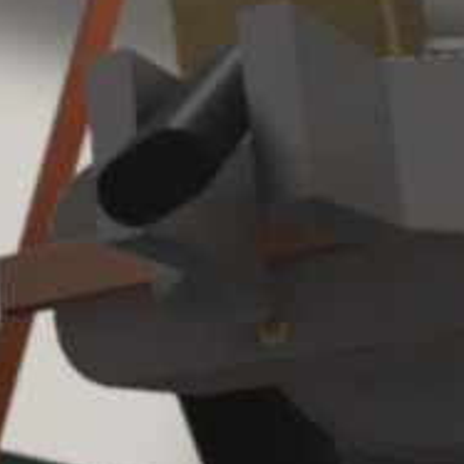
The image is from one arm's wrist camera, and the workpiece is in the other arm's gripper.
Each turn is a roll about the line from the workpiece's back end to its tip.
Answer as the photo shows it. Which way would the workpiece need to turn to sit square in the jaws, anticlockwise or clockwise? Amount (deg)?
17° clockwise
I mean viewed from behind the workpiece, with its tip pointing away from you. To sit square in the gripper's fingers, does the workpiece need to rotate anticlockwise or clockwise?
anticlockwise
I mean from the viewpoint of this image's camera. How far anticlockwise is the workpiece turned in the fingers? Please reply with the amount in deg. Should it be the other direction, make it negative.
17
